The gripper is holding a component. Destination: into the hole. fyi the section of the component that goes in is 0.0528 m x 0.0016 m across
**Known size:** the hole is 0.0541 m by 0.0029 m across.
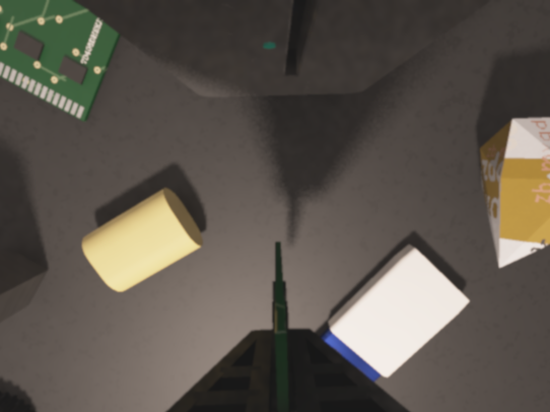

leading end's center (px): [278, 271]
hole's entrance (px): [297, 43]
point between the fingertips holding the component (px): [281, 357]
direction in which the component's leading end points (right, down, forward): [-0.03, -0.97, -0.26]
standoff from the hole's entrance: 40.8 mm
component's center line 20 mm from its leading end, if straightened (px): [281, 357]
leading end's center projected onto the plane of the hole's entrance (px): [272, 53]
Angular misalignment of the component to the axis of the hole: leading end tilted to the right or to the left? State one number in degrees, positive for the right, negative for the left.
0.0
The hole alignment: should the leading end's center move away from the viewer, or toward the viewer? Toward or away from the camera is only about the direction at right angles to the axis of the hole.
toward
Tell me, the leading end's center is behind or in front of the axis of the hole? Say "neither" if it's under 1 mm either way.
behind
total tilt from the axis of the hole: 0.0 degrees
